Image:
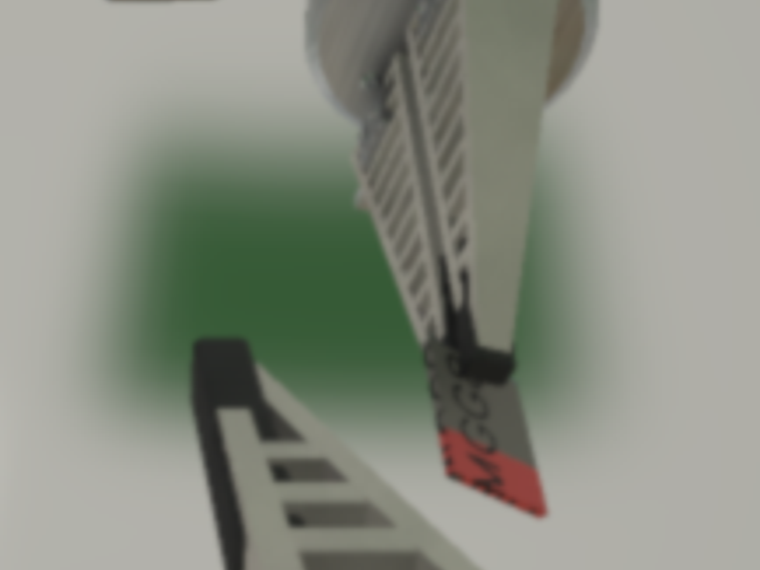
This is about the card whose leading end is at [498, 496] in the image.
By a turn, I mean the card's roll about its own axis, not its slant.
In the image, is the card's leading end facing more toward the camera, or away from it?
Toward

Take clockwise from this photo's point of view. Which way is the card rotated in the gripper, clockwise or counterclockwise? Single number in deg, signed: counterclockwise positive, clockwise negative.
-22

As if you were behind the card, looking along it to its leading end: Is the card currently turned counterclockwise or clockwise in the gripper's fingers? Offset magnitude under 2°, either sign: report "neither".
Counterclockwise

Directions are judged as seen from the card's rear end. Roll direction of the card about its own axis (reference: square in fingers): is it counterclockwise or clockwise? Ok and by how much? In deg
Counterclockwise, 22°
